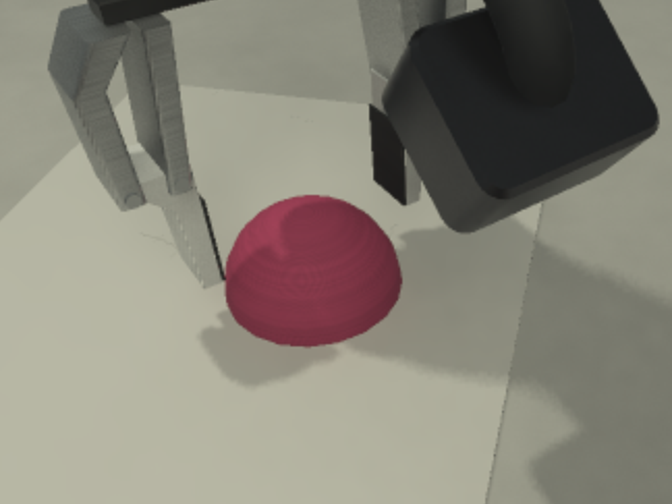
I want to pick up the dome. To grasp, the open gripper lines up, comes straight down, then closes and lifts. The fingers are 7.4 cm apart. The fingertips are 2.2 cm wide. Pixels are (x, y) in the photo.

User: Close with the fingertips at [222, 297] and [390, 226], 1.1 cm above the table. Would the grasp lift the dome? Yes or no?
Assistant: Yes
